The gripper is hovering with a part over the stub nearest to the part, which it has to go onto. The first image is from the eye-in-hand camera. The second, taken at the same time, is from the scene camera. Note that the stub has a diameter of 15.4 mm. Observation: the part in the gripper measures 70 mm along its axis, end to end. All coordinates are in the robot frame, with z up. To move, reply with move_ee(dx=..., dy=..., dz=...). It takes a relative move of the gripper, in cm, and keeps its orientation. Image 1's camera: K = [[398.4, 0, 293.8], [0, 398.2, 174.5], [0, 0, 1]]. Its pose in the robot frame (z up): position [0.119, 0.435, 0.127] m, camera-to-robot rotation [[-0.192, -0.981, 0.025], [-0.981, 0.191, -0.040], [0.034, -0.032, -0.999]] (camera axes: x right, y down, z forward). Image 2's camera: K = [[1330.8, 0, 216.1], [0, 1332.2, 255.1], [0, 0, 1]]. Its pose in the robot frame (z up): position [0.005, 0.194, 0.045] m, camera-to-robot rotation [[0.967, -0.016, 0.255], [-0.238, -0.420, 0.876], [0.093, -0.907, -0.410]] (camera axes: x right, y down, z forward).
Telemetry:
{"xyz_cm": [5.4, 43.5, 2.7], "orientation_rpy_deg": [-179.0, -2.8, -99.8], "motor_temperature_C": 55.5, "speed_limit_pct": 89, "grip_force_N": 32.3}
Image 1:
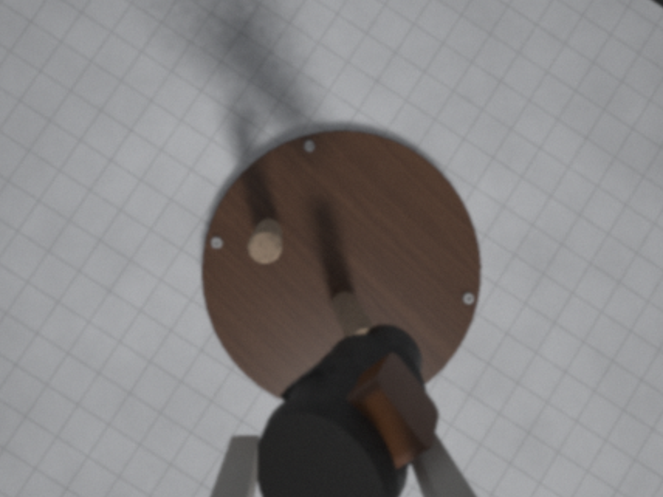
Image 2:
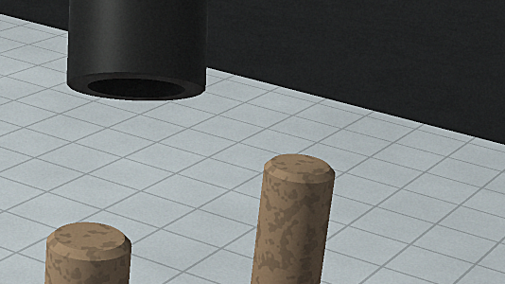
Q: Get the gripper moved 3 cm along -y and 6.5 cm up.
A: move_ee(dx=0.0, dy=-3.0, dz=6.5)
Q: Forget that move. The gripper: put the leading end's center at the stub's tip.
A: move_ee(dx=-0.6, dy=0.4, dz=-2.9)
